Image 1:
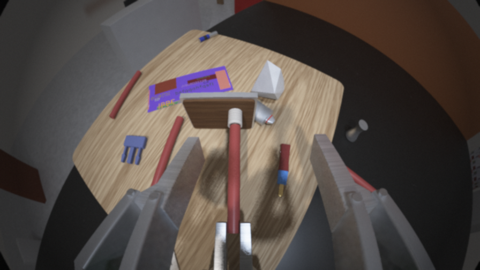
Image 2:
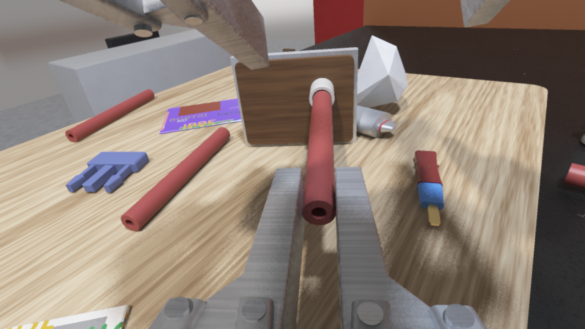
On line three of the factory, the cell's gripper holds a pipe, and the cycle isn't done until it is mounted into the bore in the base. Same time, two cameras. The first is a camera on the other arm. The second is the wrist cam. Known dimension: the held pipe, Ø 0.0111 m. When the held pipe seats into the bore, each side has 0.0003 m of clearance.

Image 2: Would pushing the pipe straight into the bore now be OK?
Yes. It's lined up and straight, so push it straight in.
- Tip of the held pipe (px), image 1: [235, 126]
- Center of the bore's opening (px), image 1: [234, 125]
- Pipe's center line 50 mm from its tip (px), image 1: [234, 174]
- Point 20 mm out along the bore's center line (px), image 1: [234, 143]
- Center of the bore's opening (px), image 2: [321, 98]
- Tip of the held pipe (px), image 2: [322, 99]
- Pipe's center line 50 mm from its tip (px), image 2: [321, 137]
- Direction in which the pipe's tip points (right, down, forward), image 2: [0.09, -0.52, 0.85]
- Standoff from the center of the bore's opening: 1 mm
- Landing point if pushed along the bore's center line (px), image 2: [322, 99]
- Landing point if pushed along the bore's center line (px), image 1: [235, 125]
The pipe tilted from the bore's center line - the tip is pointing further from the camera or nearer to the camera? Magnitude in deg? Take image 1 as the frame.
0 deg
